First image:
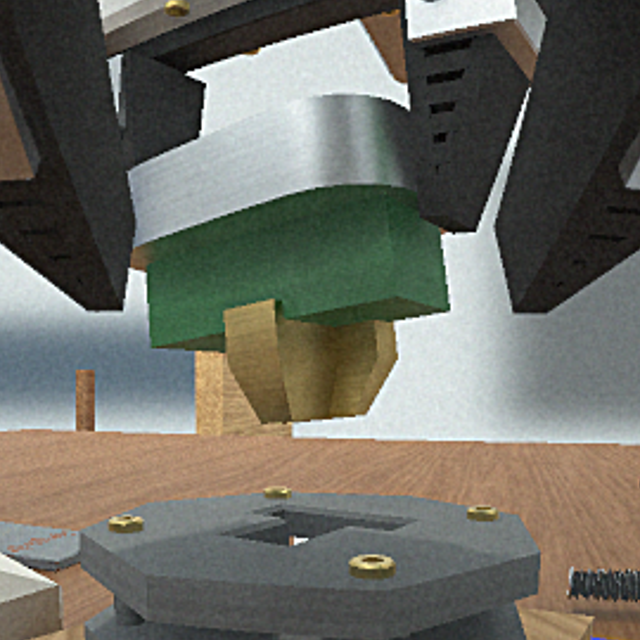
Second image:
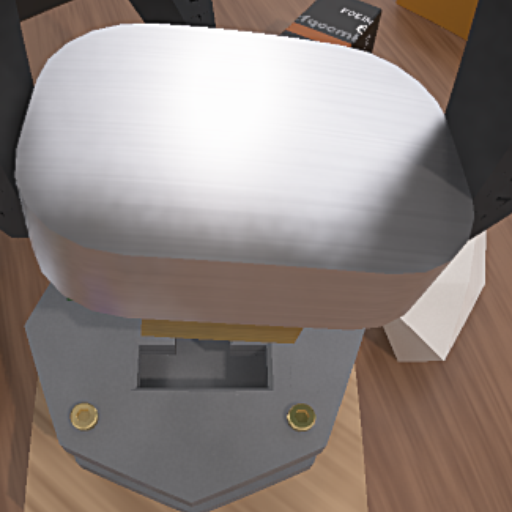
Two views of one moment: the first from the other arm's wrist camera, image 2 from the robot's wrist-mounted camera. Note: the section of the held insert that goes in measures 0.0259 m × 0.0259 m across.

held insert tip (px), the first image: [303, 420]
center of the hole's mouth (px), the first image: [304, 524]
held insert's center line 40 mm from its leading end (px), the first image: [282, 199]
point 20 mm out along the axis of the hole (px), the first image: [304, 406]
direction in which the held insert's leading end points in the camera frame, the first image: [0.09, 1.00, -0.04]
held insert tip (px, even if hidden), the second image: [211, 299]
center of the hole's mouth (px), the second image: [202, 327]
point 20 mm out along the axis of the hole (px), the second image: [201, 280]
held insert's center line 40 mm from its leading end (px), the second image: [248, 157]
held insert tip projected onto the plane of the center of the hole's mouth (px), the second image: [211, 338]
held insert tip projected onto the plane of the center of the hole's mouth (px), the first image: [302, 520]
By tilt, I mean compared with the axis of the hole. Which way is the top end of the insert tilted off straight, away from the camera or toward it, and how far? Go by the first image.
Away from the camera, 4 degrees
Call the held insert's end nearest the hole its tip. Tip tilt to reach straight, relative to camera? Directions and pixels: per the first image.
4° away from the camera.
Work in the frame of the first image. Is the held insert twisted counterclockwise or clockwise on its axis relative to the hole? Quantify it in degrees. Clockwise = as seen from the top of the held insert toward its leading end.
0°
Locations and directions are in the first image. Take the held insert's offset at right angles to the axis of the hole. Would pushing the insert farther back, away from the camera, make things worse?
Yes
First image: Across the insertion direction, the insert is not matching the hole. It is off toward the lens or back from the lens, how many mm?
Back from the lens, 3.4 mm.
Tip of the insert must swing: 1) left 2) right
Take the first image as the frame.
1
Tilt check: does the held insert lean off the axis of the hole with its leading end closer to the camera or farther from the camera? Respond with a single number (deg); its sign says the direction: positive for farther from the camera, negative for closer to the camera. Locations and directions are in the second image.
+1
